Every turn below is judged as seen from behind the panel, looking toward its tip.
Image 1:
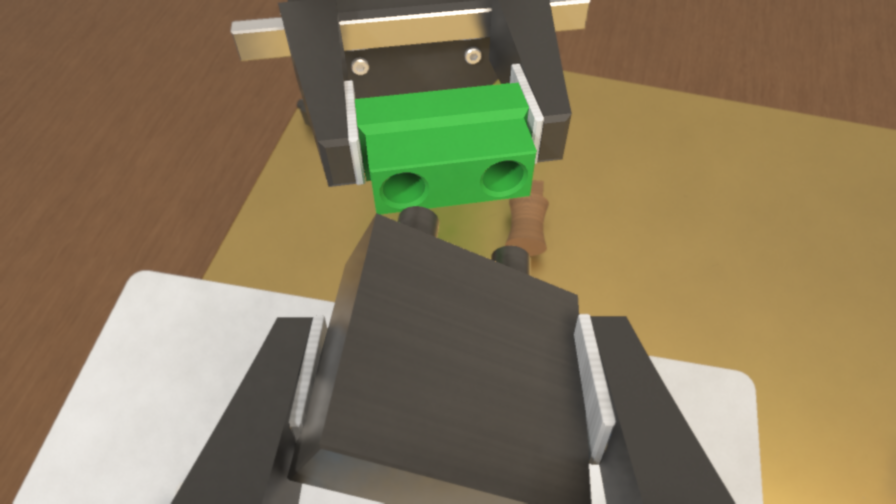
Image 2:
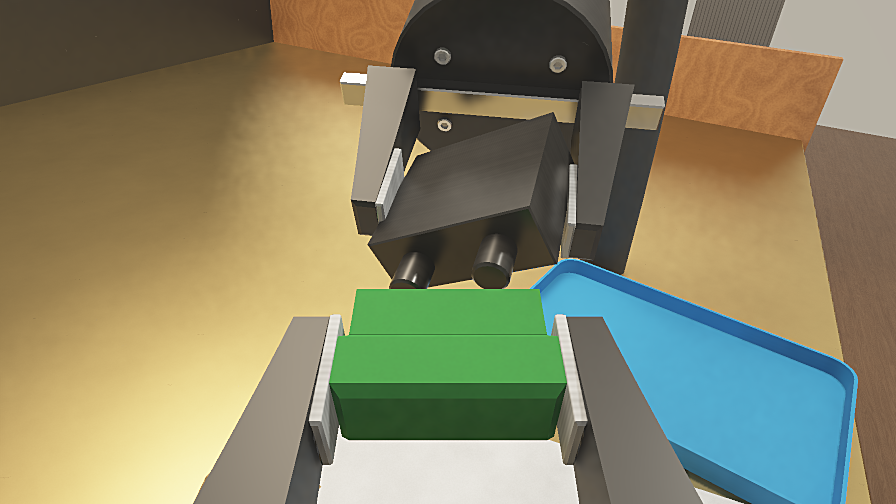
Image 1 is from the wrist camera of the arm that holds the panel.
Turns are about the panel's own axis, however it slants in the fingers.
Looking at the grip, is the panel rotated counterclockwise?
no
